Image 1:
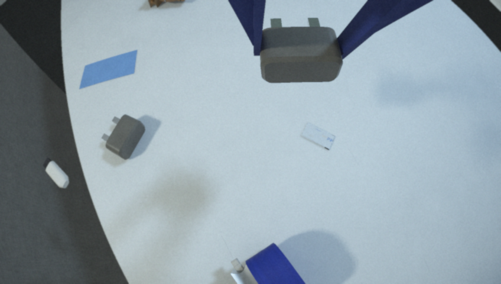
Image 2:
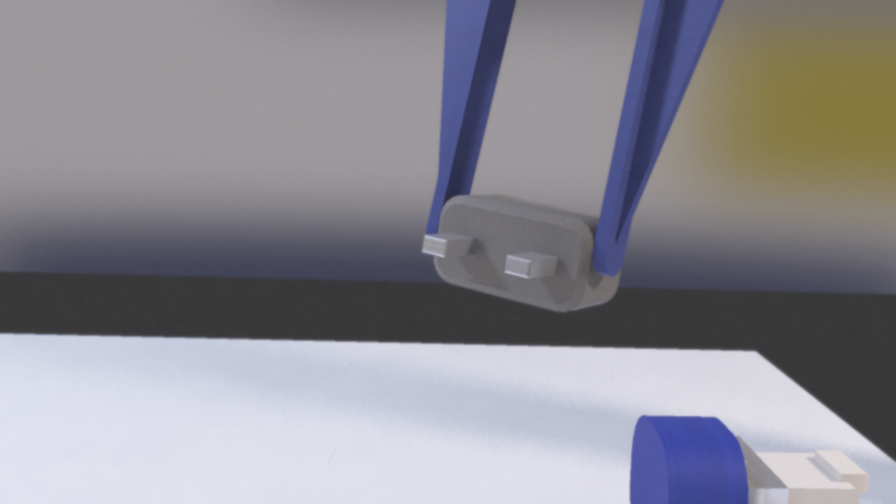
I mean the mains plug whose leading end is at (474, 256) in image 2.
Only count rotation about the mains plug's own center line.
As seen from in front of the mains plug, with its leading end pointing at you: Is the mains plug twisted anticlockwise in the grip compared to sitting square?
no
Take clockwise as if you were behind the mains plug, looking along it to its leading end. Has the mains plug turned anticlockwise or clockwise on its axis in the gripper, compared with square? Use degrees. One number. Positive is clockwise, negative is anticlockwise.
-6
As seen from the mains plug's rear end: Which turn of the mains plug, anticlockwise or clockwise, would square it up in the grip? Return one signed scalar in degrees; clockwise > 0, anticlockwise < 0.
6
